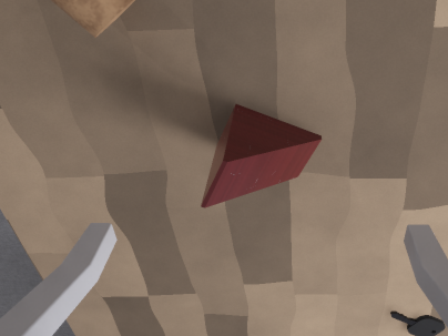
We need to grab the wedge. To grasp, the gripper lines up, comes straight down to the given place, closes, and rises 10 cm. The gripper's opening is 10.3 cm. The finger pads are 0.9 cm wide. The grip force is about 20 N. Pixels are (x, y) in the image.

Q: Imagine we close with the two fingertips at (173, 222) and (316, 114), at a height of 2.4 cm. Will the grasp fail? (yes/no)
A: no
